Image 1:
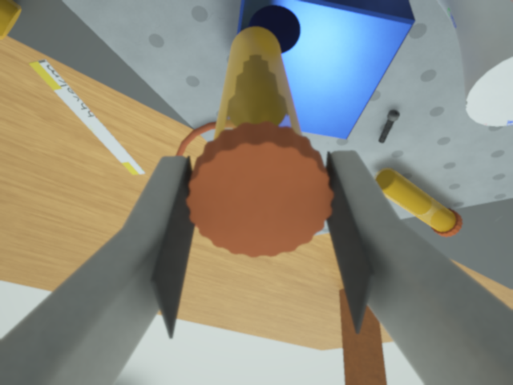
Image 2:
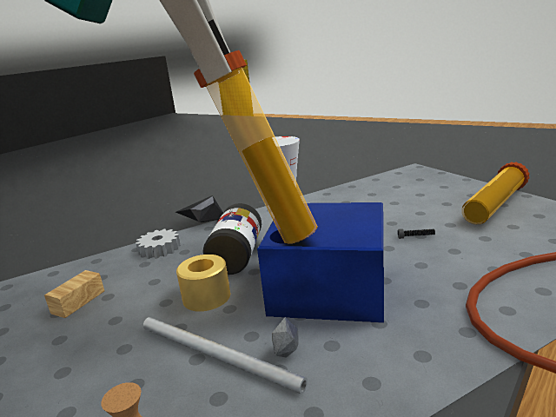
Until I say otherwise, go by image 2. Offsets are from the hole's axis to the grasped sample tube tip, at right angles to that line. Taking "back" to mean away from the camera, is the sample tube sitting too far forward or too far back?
too far forward

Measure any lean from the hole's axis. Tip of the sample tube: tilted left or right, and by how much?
Right by 20°

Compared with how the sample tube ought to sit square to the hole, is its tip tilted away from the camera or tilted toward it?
Toward it

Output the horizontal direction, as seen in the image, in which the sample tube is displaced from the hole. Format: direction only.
right

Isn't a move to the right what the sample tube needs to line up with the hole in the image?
No
